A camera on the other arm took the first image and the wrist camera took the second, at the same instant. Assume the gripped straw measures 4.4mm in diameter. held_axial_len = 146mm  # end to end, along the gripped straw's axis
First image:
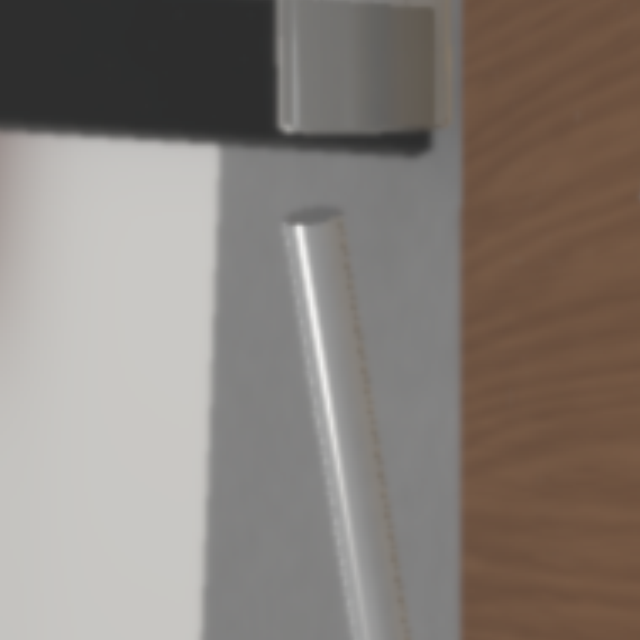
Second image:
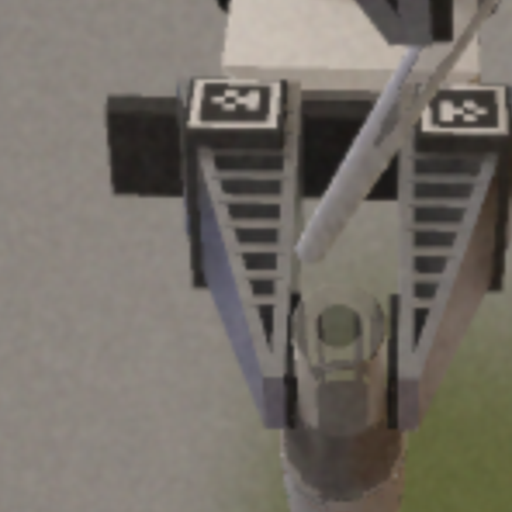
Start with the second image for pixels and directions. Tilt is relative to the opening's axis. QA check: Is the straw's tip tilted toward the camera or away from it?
The tip is tilted 14° away from the camera.

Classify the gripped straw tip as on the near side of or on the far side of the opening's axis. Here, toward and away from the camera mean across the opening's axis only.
Far side
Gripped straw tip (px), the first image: [312, 215]
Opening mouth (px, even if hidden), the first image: [366, 128]
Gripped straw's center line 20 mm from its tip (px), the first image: [353, 464]
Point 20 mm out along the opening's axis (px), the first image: [370, 383]
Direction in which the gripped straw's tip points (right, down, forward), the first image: [-0.15, -0.97, -0.20]
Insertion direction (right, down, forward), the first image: [-0.02, -1.00, 0.03]
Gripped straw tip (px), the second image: [311, 249]
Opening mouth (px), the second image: [339, 325]
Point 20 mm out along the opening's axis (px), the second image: [337, 273]
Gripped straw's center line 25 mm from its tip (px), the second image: [330, 218]
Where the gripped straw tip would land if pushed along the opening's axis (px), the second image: [312, 265]
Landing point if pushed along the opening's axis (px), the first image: [310, 135]

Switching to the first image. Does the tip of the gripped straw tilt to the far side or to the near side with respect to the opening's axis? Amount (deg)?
13° to the near side
